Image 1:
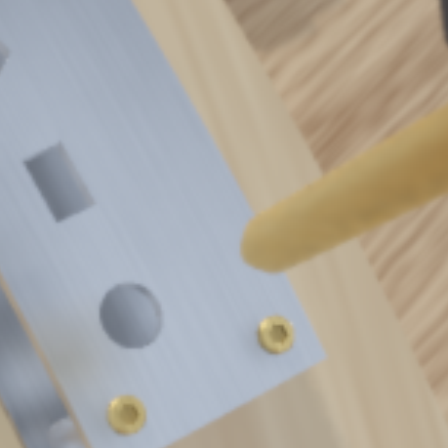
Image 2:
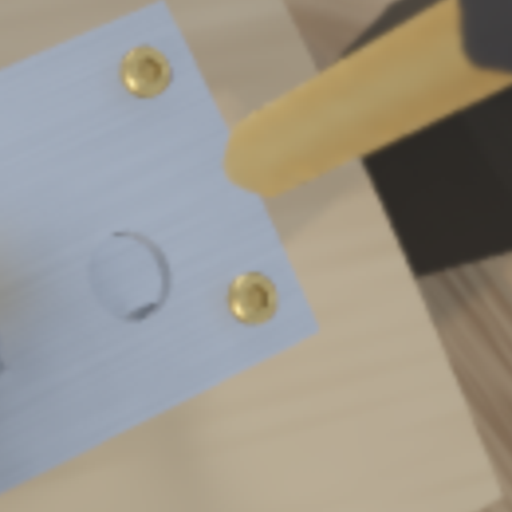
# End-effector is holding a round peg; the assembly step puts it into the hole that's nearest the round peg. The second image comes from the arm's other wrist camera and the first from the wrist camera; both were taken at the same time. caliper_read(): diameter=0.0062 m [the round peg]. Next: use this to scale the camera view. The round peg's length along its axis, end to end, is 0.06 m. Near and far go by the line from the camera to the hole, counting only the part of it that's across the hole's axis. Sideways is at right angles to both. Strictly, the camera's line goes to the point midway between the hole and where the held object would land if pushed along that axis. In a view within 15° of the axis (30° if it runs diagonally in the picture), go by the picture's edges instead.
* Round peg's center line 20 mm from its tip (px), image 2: [367, 100]
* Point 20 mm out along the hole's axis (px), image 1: [189, 281]
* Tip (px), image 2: [243, 166]
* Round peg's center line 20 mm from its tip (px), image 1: [346, 203]
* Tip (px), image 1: [254, 251]
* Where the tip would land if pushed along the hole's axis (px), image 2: [112, 227]
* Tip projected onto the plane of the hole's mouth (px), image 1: [164, 303]
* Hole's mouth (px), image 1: [131, 315]
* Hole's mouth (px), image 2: [130, 276]

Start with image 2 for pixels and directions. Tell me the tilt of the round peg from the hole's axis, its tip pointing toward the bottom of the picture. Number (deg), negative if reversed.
2
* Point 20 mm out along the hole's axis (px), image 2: [221, 240]

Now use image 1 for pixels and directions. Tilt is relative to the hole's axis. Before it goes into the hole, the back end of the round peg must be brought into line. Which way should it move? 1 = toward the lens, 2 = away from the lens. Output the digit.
1
